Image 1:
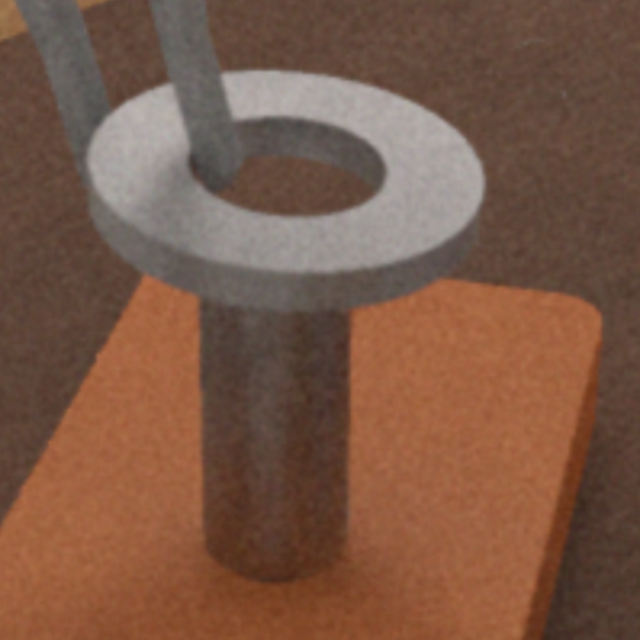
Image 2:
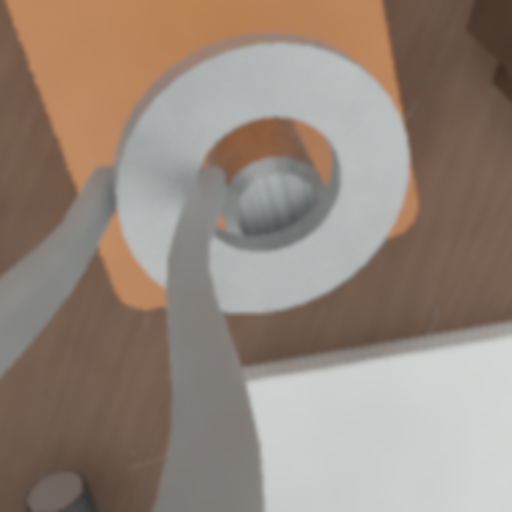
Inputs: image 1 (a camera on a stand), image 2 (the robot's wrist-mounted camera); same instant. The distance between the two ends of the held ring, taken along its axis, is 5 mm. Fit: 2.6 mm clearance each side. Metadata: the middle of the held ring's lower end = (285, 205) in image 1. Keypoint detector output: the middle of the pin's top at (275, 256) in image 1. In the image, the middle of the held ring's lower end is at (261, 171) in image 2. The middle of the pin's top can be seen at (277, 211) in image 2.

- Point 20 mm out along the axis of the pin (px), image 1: (274, 97)
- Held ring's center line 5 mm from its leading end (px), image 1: (288, 167)
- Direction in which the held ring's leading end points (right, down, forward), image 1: [-0.11, 0.83, 0.55]
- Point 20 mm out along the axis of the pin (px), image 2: (302, 275)
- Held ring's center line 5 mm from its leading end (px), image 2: (269, 185)
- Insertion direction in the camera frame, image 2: [-0.28, -0.46, 0.84]
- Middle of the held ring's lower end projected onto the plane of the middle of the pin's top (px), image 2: (259, 166)
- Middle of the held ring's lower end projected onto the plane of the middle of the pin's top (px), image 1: (285, 218)
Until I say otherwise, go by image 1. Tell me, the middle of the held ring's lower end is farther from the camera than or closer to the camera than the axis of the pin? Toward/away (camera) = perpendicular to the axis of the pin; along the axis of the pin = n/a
Farther
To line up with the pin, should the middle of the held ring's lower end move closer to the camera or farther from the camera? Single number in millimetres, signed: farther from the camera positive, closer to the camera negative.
-8.6
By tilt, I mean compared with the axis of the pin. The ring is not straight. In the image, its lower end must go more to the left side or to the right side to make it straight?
right
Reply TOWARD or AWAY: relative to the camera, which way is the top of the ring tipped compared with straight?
TOWARD
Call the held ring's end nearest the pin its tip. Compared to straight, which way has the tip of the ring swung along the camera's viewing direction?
Away from the camera
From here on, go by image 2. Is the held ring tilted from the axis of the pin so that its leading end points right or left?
Left
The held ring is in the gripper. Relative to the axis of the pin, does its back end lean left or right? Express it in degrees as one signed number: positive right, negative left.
4
